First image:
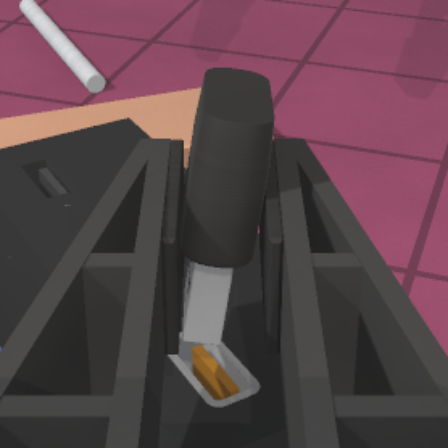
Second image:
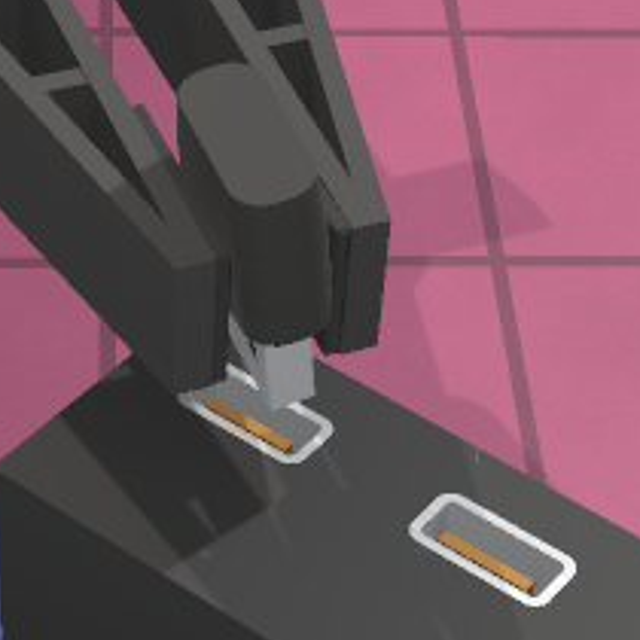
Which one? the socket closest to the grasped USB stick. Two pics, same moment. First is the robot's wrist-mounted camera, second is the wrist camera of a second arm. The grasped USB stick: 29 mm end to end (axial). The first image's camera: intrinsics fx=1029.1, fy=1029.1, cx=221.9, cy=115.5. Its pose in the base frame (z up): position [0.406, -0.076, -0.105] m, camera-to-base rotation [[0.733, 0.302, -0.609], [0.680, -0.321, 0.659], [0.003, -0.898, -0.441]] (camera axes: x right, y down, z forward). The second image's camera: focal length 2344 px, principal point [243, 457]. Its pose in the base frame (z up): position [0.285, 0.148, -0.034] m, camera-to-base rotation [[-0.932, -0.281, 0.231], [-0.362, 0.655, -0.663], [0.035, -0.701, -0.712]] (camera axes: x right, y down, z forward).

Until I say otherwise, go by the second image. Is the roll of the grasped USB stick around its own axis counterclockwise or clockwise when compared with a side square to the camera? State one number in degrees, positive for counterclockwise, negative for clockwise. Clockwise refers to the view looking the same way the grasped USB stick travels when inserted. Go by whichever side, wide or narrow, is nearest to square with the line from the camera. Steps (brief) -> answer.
Across its tip, its midline runs from [246, 366] to [291, 350]
Square to the camera, that would run from [244, 361] to [292, 356]
So it's rolled about 18° counterclockwise
=> 18
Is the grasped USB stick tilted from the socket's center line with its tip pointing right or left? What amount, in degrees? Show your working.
Tip at [268, 358]
20 mm back along its center line: [253, 209]
If it were straight, that would be at [278, 189]
The difference has a component of 23.6 px left
At about 11.64 px/mm, that's 23.6 / 11.64 = 2.0 mm
Its upper end leans asin(2.0 / 20) = 6° that way, so its tip points right
=> right, 6 degrees
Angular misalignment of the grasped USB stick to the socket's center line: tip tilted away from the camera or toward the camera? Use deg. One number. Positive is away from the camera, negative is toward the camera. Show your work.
If it were straight, the grasped USB stick would be seen about 47° from end-on
It's seen about 40° from end-on
Its upper end leans 47 - 40 = 7° toward the camera, so its tip points away from the camera
=> 7
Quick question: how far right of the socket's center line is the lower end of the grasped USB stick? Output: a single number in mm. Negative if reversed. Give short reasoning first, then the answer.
Tip at [268, 358], socket at [254, 412]
Gap along the axis ≈ 7.1 mm
Pushed straight in, it lands at [265, 413]
Its miss has a component of 10.6 px right
Scale that way ≈ 10.59 px/mm
Offset = 10.6 / 10.59 = 1.0 mm
=> 1.0
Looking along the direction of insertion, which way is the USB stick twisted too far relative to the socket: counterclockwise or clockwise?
clockwise
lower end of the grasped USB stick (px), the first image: [201, 316]
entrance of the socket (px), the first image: [208, 364]
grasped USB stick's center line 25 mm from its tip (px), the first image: [232, 128]
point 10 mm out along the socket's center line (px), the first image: [208, 298]
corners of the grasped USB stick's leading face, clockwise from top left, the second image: [222, 322], [266, 306], [316, 396], [270, 413]
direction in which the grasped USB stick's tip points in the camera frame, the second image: [0.07, 0.61, 0.79]
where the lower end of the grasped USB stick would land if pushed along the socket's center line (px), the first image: [201, 362]
